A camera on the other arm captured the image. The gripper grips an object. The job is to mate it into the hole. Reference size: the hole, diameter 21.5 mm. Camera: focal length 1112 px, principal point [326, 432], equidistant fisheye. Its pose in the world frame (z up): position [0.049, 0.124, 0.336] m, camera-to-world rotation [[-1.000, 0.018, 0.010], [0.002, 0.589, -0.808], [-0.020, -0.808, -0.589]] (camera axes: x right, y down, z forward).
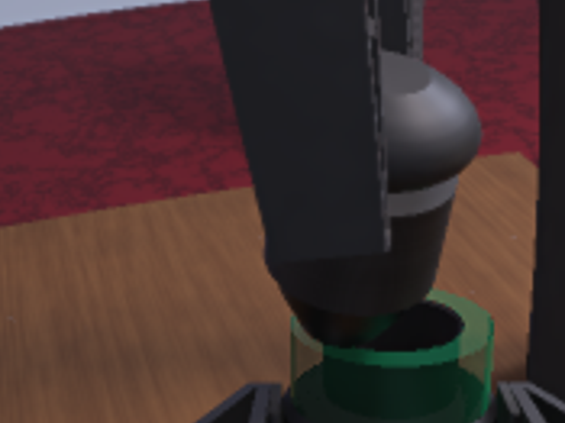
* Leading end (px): [339, 320]
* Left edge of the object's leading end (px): [299, 316]
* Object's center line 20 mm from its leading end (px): [358, 212]
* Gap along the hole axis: 2.0 mm
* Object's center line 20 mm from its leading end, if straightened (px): [340, 195]
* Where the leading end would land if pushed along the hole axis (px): [339, 333]
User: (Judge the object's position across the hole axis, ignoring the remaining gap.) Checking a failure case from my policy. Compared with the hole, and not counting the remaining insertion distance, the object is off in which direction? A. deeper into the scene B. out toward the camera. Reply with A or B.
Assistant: B
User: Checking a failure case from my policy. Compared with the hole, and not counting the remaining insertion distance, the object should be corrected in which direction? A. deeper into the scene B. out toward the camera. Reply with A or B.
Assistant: A
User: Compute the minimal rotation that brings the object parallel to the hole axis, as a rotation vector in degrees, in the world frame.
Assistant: [16, 7, 1]
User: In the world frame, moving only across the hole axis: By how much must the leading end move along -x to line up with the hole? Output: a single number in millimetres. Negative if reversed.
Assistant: 8.3
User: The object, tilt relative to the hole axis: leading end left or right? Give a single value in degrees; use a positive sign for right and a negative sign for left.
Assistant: -8
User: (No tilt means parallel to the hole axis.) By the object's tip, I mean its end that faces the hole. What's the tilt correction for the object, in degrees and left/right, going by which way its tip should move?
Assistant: 8° right
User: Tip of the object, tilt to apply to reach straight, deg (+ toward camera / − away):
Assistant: 16°
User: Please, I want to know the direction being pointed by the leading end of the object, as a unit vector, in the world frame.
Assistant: [0.14, -0.16, -0.98]
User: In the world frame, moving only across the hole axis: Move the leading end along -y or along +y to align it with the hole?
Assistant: -y
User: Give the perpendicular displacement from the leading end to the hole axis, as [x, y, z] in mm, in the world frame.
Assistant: [-8.3, -4.4, -0.7]
